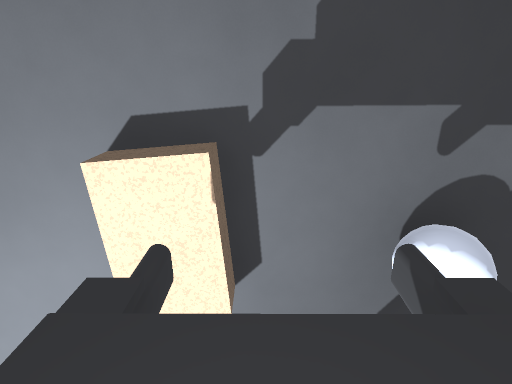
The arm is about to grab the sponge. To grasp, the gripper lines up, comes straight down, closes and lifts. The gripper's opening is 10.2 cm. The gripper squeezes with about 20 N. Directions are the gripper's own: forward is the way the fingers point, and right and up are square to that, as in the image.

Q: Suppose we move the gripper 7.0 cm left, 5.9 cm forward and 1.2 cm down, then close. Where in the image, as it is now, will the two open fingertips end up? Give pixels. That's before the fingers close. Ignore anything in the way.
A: (93, 230) and (246, 230)

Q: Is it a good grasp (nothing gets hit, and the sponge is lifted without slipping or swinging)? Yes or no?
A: Yes

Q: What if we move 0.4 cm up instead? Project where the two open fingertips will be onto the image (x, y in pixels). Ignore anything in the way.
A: (171, 258) and (393, 258)

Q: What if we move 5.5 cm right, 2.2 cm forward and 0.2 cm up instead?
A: (287, 239) and (481, 238)
